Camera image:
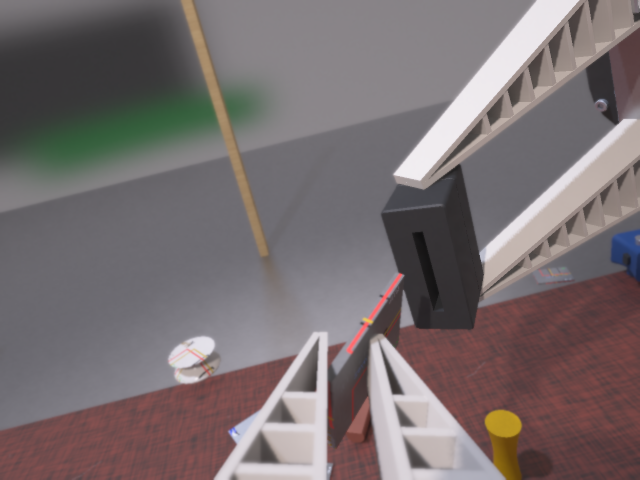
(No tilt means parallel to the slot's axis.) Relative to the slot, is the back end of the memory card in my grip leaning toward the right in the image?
No
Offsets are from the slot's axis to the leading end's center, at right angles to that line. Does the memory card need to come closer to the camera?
Yes.
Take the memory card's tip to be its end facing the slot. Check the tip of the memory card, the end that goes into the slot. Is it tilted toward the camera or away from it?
Toward the camera
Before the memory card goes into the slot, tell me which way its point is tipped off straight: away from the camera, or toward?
Toward
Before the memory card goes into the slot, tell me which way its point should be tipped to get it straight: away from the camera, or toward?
Away
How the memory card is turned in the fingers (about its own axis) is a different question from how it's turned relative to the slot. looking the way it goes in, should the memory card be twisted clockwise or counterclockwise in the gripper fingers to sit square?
clockwise
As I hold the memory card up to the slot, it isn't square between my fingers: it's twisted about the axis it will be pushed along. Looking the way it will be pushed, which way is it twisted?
Counterclockwise
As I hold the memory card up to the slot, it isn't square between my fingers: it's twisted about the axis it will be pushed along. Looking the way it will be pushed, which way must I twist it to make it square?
Clockwise
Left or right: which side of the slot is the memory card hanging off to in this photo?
left
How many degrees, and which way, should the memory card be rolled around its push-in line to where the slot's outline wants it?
19° counterclockwise.
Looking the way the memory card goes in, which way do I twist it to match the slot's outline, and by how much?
Counterclockwise, 19°
